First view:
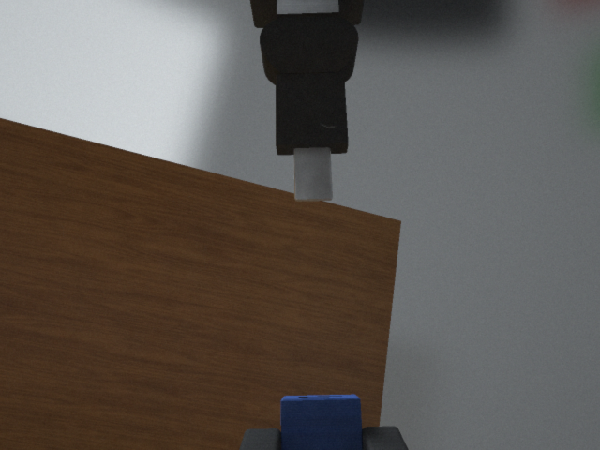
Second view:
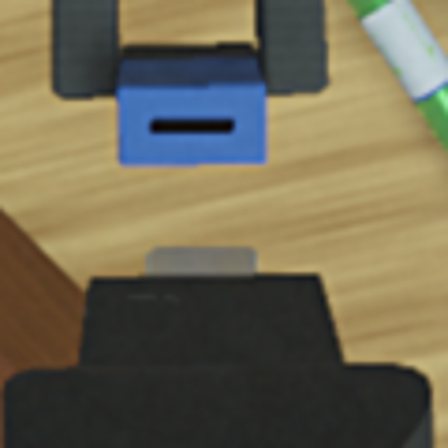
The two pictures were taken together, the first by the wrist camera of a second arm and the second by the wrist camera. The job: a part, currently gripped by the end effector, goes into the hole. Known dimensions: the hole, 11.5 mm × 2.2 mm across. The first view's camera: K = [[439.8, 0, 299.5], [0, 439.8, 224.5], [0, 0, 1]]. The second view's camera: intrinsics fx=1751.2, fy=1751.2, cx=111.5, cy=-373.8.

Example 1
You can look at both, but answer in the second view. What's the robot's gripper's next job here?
It's lined up and straight, so slide it straight in.
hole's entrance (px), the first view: x=320, y=396
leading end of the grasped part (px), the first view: x=313, y=199
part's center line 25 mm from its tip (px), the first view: x=311, y=123
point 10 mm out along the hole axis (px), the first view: x=318, y=356
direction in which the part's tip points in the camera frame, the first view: [0.02, 0.96, -0.29]
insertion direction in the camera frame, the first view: [0.02, 0.96, -0.29]
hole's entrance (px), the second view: x=191, y=125
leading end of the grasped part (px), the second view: x=201, y=255
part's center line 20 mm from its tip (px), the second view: x=206, y=326
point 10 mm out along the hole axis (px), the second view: x=193, y=145
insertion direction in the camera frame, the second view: [0.03, 0.04, 1.00]
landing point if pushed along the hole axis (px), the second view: x=191, y=125
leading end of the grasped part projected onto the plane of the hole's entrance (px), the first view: x=320, y=396
